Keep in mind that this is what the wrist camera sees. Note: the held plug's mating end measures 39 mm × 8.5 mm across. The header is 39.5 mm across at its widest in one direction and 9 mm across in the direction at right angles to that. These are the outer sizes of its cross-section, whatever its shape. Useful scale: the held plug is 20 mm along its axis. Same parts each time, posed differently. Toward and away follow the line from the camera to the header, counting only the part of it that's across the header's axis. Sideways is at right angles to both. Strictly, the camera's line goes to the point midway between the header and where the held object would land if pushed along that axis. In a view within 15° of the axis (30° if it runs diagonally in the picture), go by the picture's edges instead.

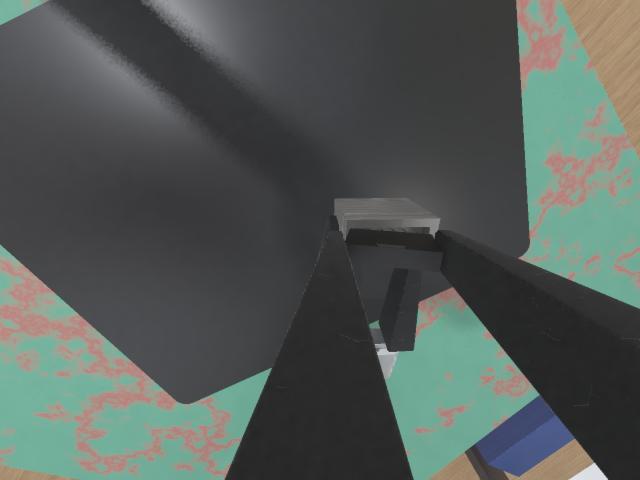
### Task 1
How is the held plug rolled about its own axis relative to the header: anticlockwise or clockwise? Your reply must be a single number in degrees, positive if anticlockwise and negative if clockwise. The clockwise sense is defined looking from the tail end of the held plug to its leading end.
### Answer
+1

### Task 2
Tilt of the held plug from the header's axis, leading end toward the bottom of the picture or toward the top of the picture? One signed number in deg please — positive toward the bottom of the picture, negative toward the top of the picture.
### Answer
0
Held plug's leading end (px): (389, 239)
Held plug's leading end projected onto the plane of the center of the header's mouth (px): (384, 234)

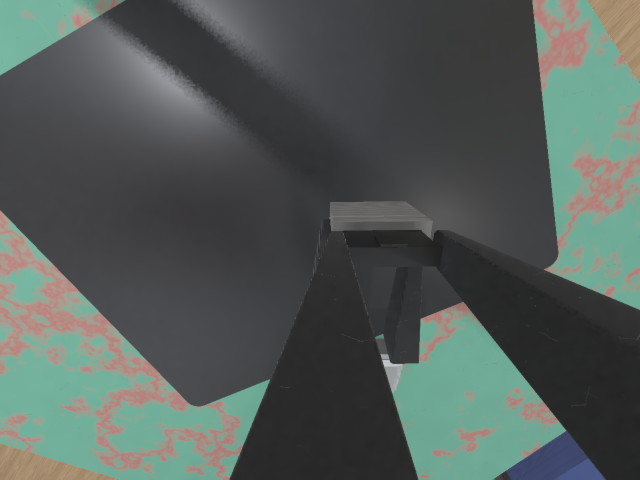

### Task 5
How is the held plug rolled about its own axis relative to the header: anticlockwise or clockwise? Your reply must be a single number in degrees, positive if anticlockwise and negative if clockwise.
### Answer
0

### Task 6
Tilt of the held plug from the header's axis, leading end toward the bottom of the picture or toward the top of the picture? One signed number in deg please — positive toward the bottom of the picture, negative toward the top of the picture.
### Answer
0
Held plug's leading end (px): (381, 239)
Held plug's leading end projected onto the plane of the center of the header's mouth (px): (381, 238)

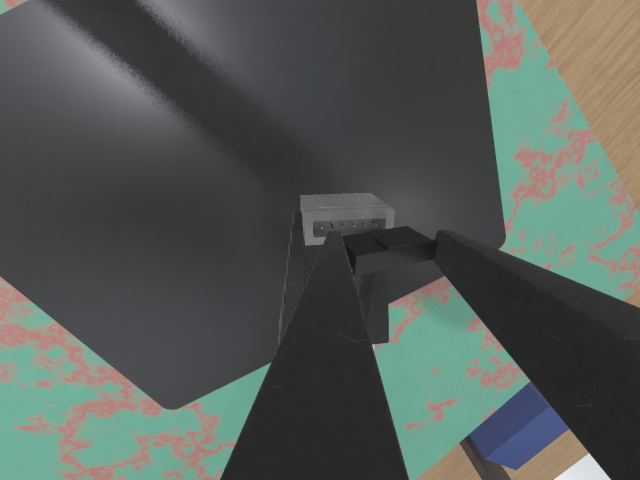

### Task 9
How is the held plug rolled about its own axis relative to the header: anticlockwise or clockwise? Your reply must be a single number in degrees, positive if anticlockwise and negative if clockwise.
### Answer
0

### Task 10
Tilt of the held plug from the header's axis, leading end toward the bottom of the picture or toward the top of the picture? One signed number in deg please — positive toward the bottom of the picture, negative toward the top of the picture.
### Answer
-2
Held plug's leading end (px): (373, 238)
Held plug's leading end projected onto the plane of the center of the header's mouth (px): (365, 228)

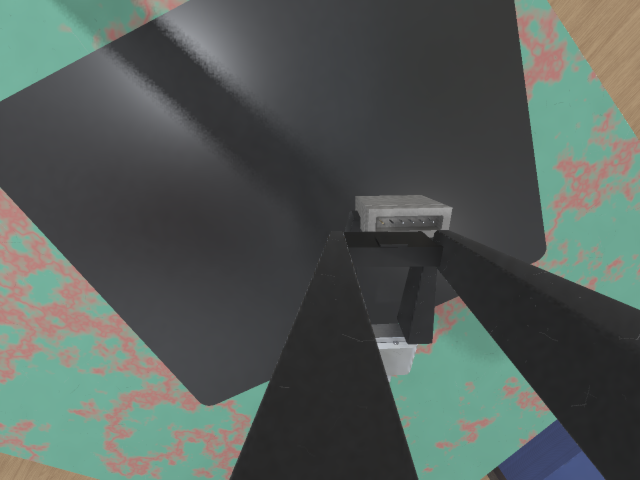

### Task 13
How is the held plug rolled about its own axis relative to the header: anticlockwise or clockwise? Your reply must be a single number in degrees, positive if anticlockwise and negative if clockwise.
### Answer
0

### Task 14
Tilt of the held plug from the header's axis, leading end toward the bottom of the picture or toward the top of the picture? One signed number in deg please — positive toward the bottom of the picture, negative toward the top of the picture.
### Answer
-2
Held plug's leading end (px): (381, 239)
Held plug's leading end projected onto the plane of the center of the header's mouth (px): (370, 225)

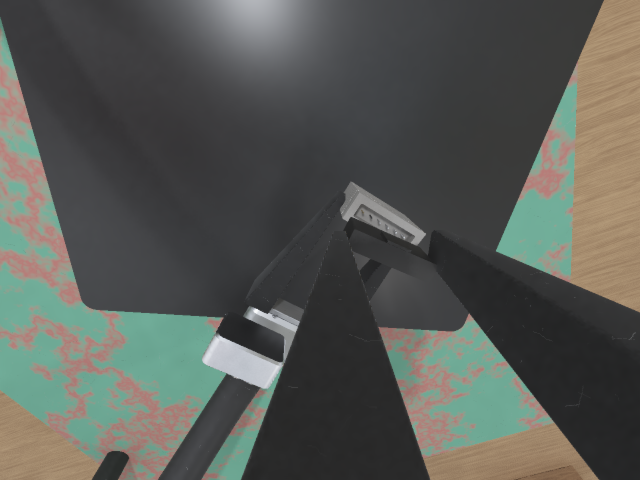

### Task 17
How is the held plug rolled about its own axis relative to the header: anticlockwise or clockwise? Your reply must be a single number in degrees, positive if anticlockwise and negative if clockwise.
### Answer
+7

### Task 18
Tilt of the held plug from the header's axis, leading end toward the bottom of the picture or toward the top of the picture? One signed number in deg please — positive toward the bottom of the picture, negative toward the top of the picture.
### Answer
0
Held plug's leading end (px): (382, 239)
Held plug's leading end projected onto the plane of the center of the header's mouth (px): (371, 223)

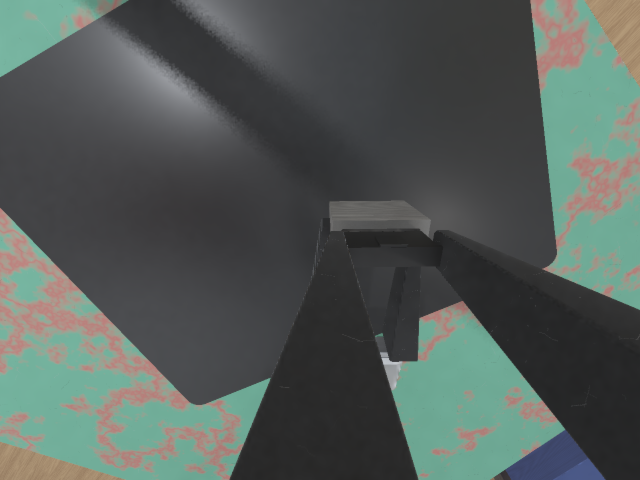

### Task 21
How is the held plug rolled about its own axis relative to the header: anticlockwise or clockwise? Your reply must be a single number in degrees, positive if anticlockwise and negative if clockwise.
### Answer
0

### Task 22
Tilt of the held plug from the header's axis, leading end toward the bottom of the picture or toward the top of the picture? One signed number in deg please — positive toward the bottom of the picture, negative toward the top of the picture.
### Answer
0
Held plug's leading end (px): (381, 239)
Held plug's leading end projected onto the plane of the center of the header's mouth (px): (380, 237)

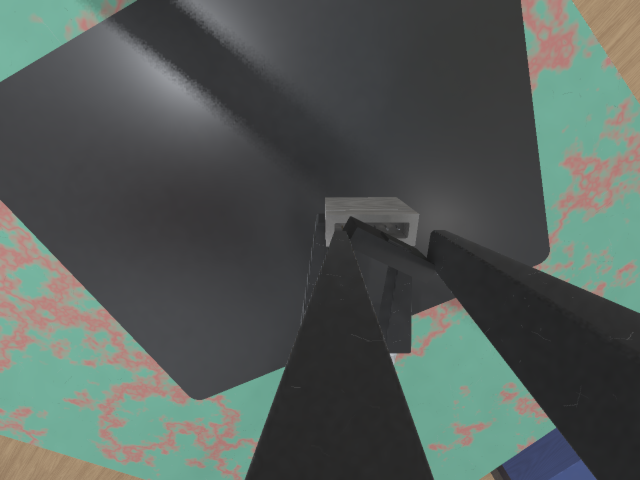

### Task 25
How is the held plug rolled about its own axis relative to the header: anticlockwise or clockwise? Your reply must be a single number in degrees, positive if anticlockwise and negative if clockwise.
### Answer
-28
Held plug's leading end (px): (380, 239)
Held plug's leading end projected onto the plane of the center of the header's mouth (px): (375, 232)

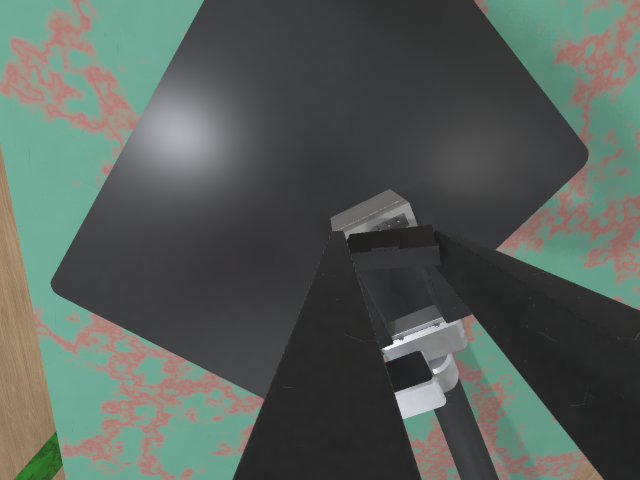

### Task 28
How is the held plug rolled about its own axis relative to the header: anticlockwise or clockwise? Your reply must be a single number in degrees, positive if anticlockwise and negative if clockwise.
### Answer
-13

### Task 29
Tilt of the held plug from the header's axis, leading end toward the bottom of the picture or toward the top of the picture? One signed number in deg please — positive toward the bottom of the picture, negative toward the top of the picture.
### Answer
-8
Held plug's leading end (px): (389, 237)
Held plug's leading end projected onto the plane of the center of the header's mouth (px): (377, 220)
